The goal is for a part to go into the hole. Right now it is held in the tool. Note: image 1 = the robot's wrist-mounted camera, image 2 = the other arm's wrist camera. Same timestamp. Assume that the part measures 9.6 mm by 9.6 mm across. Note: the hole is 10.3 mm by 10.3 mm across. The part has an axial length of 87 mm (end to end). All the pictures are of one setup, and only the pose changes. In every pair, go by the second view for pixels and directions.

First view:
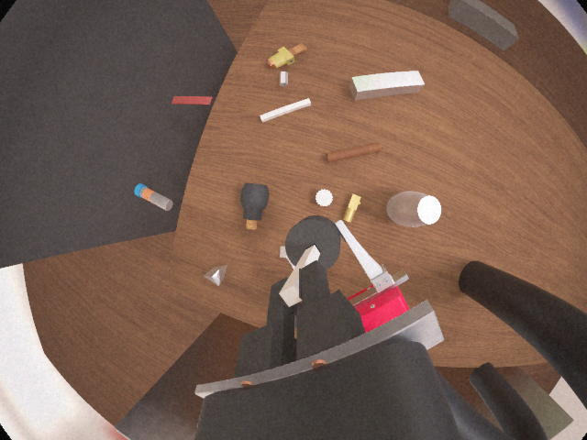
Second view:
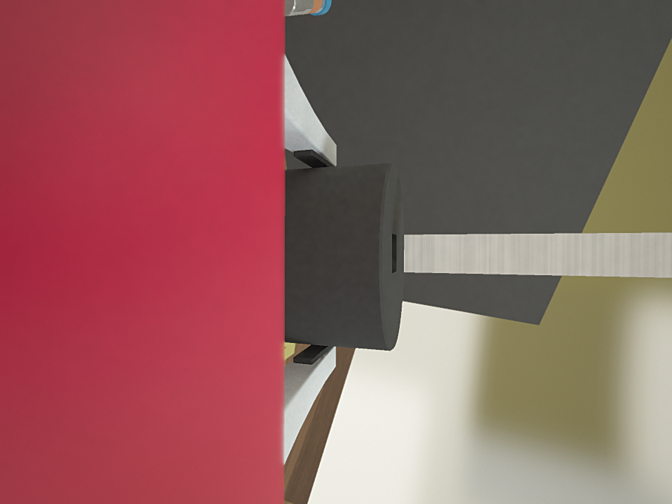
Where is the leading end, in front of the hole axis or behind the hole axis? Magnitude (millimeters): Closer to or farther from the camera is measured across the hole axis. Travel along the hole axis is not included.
0.0 mm

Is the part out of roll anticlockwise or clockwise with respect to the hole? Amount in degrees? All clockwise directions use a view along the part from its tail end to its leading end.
0 degrees

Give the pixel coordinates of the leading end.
[405, 253]

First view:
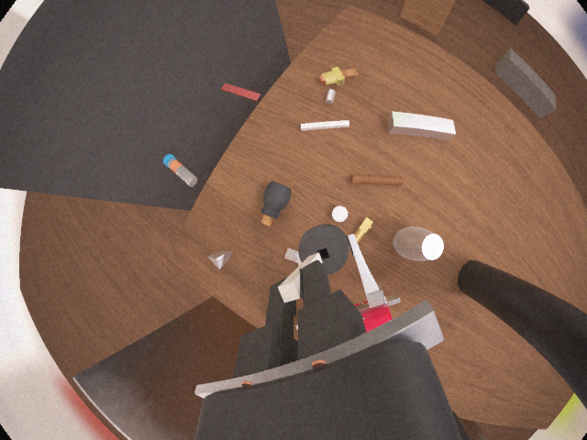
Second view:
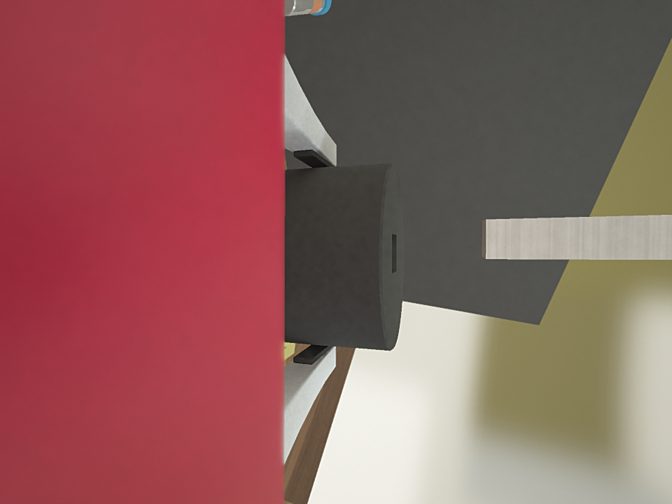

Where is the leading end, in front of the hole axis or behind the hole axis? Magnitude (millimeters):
0.6 mm behind

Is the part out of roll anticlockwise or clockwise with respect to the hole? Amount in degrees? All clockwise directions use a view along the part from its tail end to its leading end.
3 degrees anticlockwise

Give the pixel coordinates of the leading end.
[483, 238]

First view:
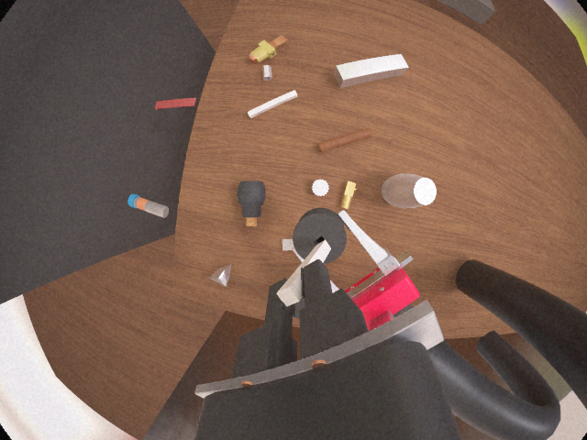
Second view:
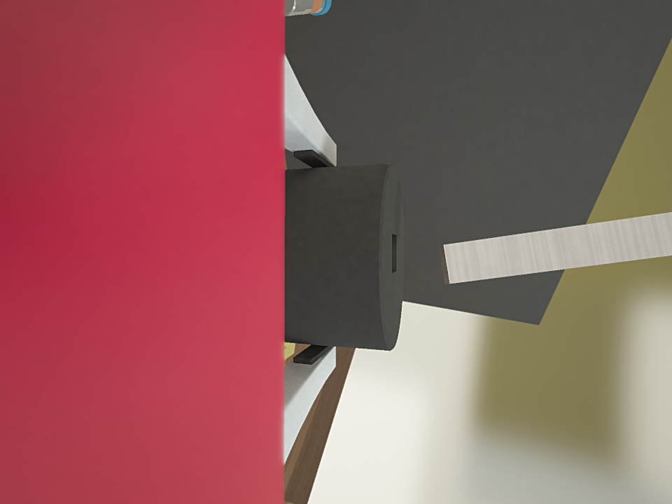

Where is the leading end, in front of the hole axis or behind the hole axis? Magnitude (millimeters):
1.3 mm in front

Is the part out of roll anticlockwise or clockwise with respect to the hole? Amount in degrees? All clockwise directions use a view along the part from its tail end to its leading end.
5 degrees clockwise

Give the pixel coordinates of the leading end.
[444, 265]

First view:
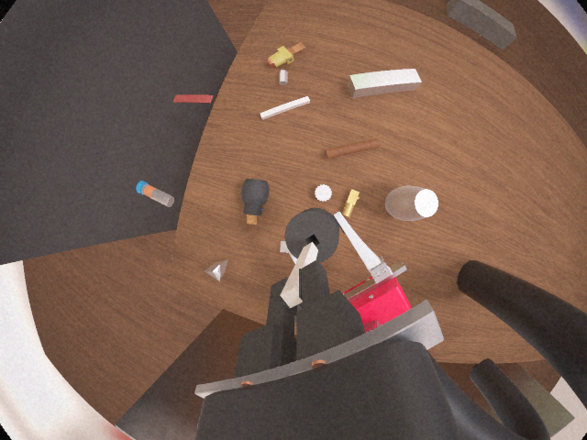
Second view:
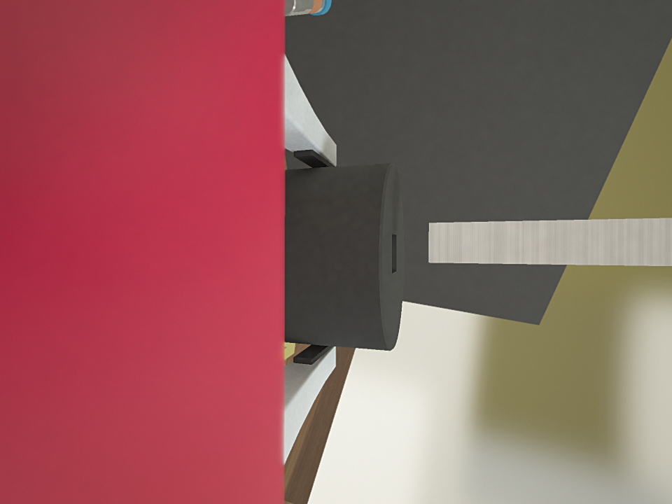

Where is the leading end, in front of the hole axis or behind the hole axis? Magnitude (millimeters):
3.7 mm in front

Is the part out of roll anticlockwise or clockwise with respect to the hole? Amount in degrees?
0 degrees

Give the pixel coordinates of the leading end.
[430, 243]

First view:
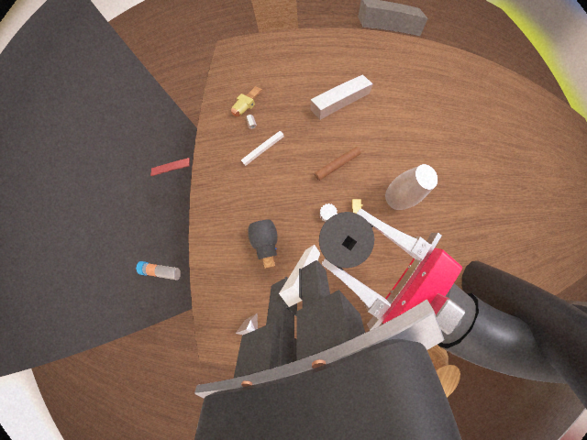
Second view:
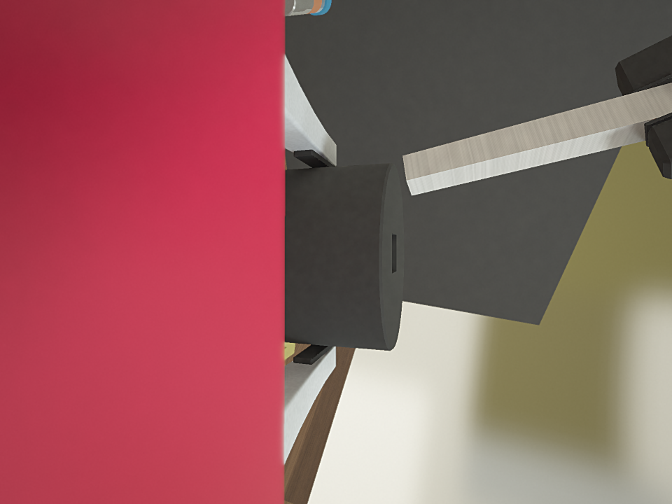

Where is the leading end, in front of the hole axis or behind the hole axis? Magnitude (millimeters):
25.1 mm behind

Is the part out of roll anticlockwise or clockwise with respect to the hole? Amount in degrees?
22 degrees clockwise

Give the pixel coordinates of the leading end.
[407, 176]

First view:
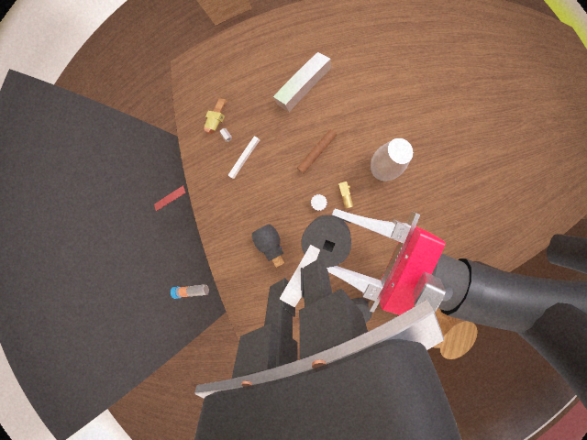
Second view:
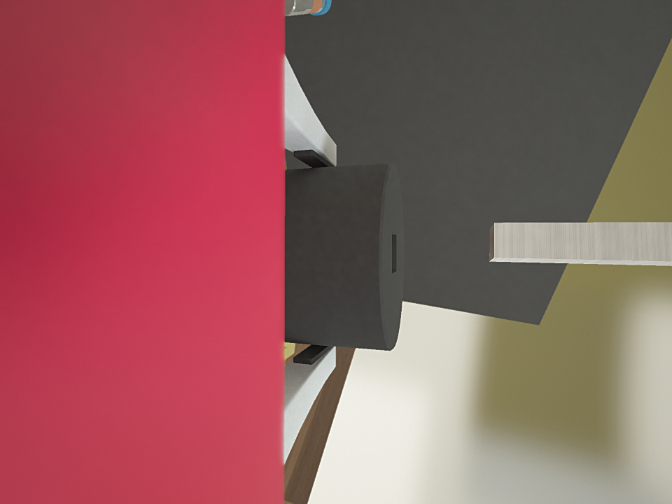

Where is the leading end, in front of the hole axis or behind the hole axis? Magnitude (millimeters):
12.3 mm behind

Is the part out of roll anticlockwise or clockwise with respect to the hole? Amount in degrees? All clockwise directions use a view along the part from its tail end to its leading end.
8 degrees clockwise

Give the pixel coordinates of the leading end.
[491, 242]
